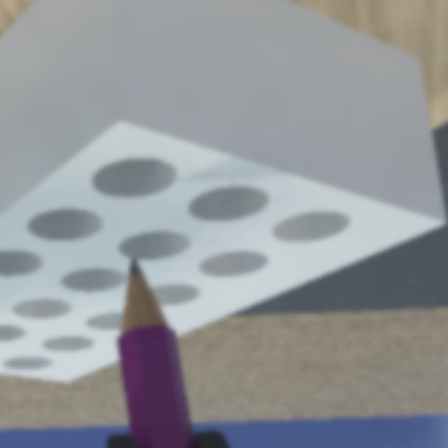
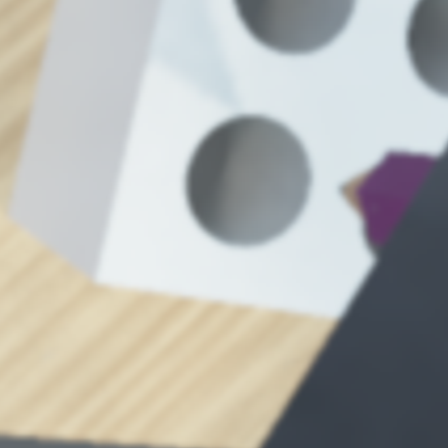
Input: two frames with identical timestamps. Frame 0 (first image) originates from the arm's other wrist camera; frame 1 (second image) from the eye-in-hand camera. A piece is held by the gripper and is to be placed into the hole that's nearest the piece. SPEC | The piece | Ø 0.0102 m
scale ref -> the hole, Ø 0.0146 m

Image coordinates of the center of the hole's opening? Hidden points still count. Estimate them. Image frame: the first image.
(134, 178)
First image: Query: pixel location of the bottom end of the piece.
(133, 259)
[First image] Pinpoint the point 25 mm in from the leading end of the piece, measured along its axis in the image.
(156, 400)
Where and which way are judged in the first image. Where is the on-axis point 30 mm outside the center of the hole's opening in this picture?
(145, 348)
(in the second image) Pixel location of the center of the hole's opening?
(249, 181)
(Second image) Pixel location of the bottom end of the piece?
(342, 189)
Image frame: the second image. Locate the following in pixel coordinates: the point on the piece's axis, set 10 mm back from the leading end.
(386, 197)
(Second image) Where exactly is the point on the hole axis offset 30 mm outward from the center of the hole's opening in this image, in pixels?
(381, 235)
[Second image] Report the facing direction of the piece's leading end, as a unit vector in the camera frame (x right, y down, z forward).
[-0.54, -0.10, 0.84]
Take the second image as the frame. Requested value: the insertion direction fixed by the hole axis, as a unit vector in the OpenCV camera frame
[-0.56, -0.19, 0.81]
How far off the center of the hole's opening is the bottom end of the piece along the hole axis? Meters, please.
0.013 m
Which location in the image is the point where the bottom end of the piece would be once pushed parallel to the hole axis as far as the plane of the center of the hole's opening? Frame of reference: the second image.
(290, 170)
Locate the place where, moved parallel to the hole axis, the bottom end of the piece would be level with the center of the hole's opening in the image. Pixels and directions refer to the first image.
(129, 191)
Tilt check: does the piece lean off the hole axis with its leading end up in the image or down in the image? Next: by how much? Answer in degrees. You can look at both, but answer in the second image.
down, 4 degrees
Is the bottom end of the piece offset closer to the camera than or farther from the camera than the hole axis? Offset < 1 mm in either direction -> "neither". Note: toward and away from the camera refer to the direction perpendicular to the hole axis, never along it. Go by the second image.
farther
